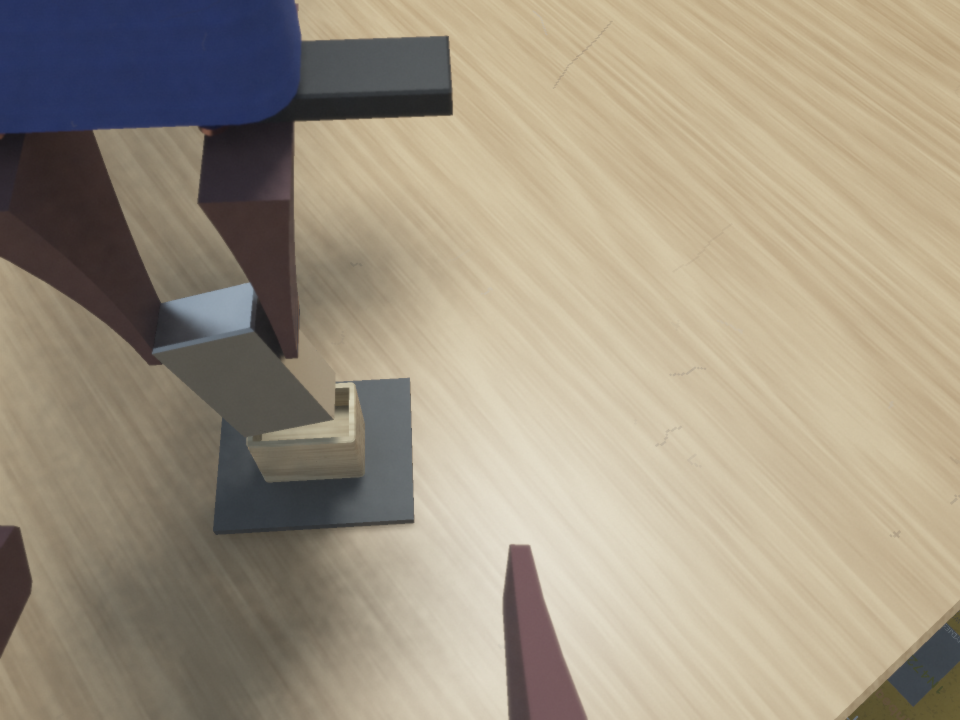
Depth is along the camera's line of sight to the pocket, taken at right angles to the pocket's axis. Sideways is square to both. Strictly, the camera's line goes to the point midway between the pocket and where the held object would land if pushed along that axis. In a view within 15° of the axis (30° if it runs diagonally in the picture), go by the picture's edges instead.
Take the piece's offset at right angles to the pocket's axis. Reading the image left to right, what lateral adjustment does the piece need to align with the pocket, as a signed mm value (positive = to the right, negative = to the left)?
+2 mm

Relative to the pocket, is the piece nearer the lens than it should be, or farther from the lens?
Nearer

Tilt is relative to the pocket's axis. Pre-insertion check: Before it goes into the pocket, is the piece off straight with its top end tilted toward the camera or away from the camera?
Its top end is tilted 9° away from the camera.

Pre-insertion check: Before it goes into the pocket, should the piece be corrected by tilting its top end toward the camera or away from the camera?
Its top end should be tilted 9° toward the camera.

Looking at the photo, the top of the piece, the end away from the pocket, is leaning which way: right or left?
left
